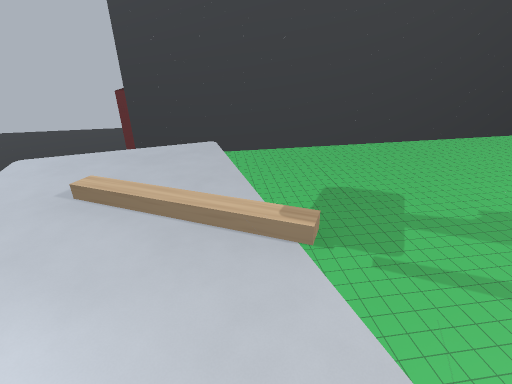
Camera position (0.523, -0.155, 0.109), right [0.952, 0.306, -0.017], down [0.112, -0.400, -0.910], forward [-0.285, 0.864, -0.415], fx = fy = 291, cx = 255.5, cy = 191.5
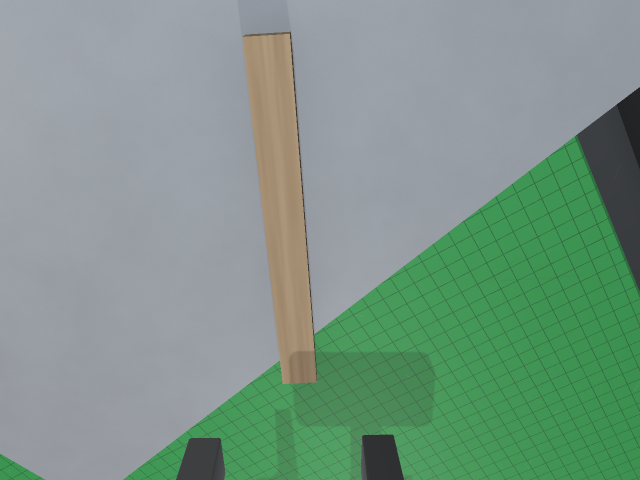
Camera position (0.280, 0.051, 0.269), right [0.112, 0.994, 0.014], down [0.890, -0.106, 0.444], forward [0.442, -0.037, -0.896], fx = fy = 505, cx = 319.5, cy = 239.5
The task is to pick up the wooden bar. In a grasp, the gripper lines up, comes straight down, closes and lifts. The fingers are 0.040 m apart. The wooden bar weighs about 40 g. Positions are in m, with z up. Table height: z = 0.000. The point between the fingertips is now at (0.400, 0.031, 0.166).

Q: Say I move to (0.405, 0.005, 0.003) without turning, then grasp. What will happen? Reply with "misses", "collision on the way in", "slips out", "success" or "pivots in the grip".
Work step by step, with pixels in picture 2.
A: Open fingertips: (225, 236) and (294, 235)
Their height above the table: 0.003 m
Way in: a finger hits the wooden bar at (293, 231).
Answer: collision on the way in
